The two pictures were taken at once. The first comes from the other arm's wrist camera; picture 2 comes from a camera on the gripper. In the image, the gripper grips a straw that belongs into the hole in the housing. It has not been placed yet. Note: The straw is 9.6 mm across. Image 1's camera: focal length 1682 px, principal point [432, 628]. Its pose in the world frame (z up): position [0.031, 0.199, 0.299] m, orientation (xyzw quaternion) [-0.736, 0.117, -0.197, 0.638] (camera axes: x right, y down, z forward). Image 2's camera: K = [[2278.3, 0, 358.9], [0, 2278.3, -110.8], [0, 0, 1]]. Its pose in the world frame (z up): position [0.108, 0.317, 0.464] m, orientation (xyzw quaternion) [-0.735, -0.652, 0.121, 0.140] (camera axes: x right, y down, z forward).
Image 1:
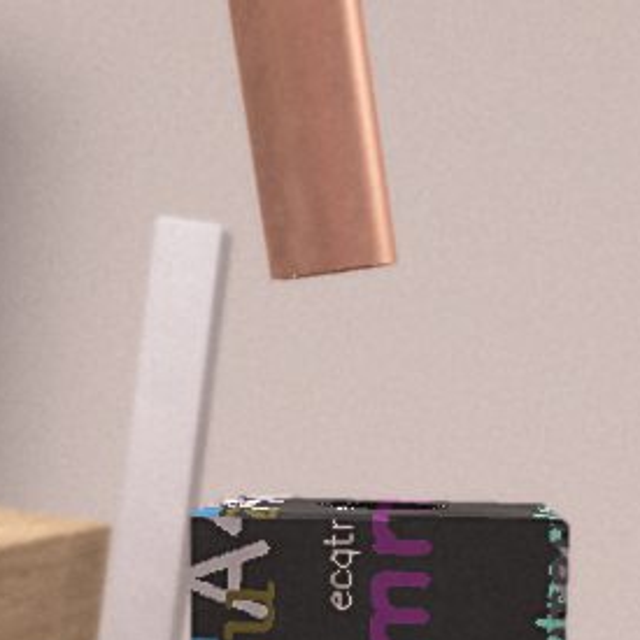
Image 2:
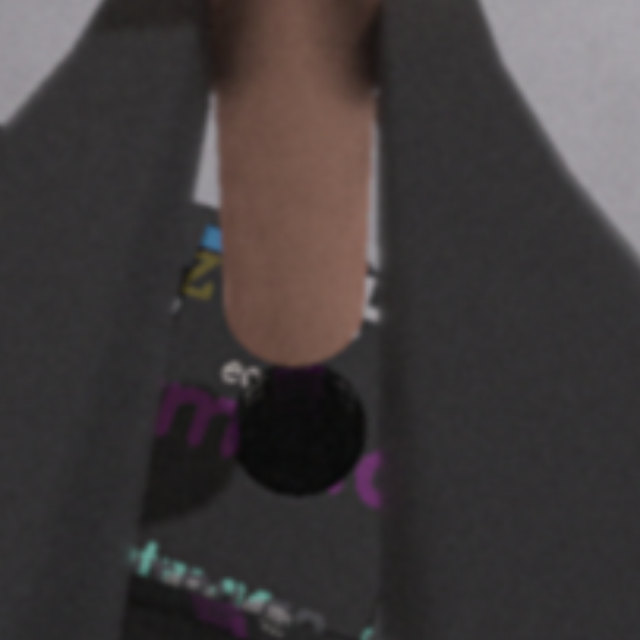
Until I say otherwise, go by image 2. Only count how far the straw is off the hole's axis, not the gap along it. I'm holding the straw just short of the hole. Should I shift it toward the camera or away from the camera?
I should shift it toward the camera.
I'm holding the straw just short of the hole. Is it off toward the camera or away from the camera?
It's off away from the camera.
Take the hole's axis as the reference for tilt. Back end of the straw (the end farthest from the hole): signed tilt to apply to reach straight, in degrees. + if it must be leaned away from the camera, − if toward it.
-10°
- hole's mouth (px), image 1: [382, 505]
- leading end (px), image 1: [334, 272]
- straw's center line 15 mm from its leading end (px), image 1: [303, 62]
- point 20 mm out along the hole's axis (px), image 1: [387, 237]
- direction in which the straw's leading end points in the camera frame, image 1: [0.14, 0.97, 0.18]
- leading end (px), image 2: [294, 300]
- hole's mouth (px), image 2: [298, 428]
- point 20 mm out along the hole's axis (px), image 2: [299, 349]
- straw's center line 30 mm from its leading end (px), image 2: [294, 54]
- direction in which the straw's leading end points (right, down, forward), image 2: [-0.02, 0.61, 0.79]
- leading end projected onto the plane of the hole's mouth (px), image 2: [294, 372]
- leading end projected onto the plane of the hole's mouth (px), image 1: [330, 505]
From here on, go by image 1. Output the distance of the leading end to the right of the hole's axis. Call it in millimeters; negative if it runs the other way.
-3.9
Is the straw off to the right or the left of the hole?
It's off to the left.
